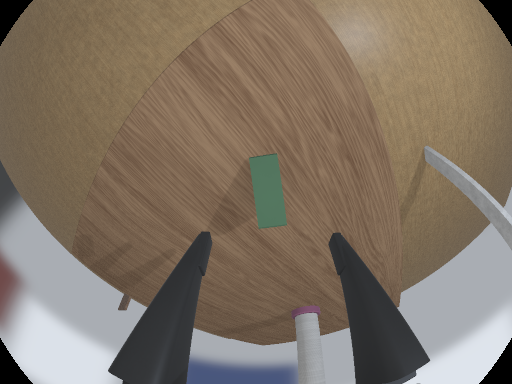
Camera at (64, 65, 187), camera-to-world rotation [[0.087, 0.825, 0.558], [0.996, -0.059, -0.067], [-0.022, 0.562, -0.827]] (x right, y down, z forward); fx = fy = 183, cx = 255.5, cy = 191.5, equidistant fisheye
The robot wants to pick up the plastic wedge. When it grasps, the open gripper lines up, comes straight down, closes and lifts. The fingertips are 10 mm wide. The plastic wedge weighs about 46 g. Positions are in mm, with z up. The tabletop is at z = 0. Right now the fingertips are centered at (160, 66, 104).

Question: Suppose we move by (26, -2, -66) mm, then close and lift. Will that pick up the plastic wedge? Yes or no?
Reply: No

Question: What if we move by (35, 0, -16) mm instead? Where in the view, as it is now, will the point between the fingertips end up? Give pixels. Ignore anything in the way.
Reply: (272, 251)

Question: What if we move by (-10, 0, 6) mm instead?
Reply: (272, 237)

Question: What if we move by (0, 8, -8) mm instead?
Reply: (283, 231)

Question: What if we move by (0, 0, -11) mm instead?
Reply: (271, 228)
